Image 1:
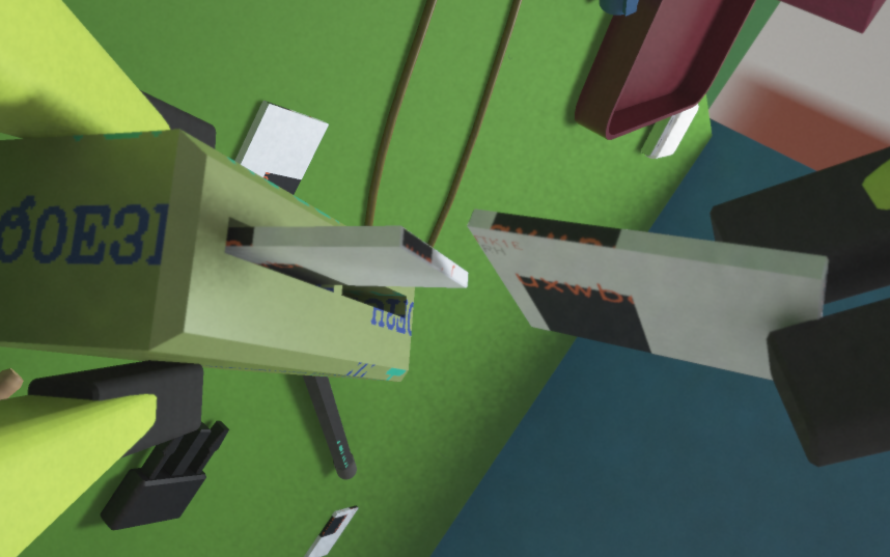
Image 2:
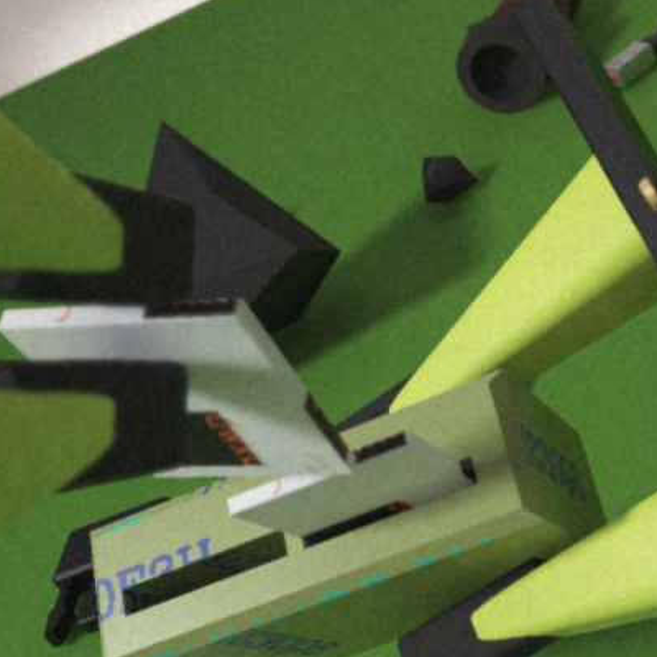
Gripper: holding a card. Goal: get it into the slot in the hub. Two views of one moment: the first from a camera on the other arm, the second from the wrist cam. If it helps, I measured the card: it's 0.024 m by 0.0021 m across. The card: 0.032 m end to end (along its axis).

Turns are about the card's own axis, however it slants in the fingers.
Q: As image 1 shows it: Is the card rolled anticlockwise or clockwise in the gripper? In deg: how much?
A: Anticlockwise, 4°
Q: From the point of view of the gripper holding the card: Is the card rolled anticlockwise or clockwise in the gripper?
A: Anticlockwise
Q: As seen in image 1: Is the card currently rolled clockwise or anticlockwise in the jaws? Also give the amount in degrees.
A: Anticlockwise, 4°
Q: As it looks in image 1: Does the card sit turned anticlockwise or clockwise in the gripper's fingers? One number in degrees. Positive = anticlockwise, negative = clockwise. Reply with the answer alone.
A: 4
